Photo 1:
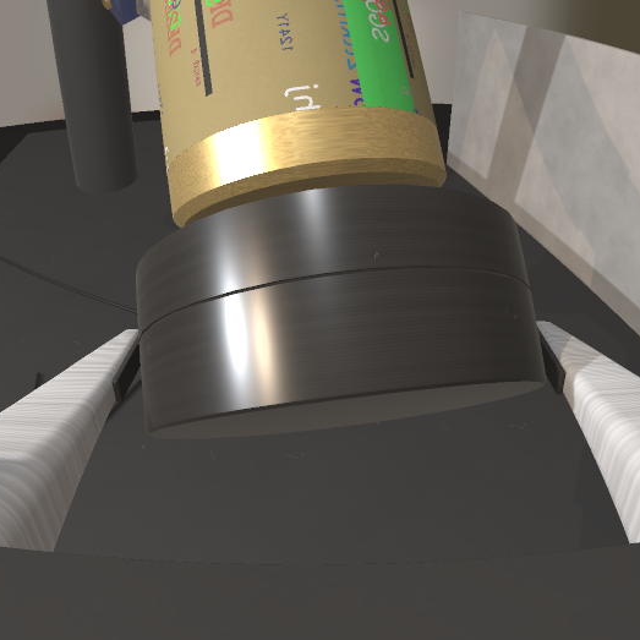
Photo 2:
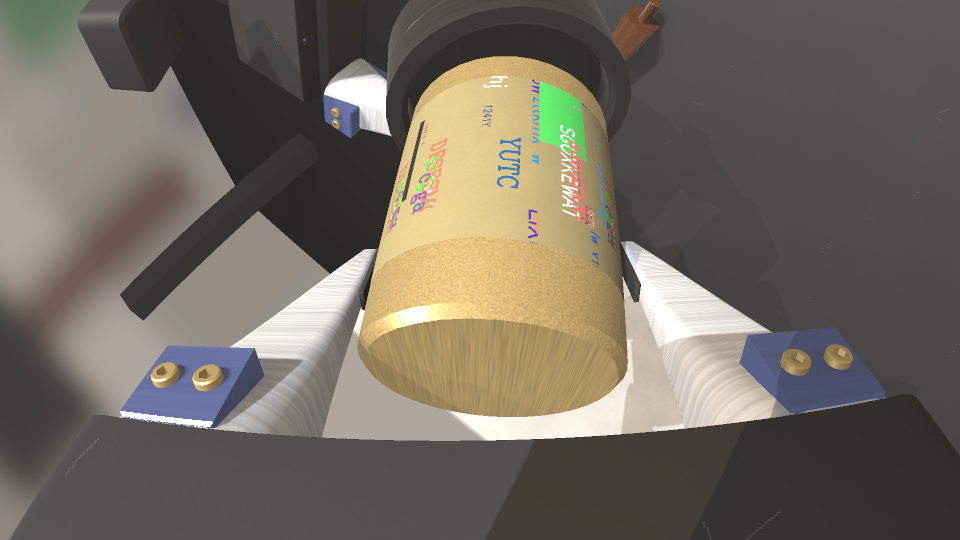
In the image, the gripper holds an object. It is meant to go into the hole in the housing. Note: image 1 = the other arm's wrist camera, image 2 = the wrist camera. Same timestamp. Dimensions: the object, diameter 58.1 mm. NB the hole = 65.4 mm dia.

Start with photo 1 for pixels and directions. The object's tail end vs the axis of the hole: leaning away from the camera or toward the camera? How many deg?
Toward, 11°

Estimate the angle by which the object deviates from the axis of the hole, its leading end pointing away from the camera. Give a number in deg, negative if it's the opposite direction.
11

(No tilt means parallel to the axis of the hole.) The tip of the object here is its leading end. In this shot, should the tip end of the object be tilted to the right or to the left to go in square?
It should be tilted to the left.

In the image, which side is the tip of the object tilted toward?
Right

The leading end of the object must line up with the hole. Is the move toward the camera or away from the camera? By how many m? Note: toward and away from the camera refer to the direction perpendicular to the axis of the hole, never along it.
Away, 0.0028 m

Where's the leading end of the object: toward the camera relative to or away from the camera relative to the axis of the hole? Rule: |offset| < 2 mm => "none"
Toward

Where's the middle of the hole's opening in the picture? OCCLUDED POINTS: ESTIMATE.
[328, 267]

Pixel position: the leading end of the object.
[312, 210]

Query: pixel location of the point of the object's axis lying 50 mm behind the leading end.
[277, 6]

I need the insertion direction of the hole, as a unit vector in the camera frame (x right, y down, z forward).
[0.12, 0.97, -0.20]

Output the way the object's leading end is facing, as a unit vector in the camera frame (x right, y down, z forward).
[0.16, 0.99, -0.01]

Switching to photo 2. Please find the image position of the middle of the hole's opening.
[511, 111]

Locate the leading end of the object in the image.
[509, 133]

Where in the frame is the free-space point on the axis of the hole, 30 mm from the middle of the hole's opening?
[525, 183]

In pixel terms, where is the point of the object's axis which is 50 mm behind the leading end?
[499, 272]

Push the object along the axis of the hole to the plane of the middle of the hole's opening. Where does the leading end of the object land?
[504, 106]

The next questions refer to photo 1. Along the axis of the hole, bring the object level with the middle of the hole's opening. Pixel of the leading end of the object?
[319, 264]
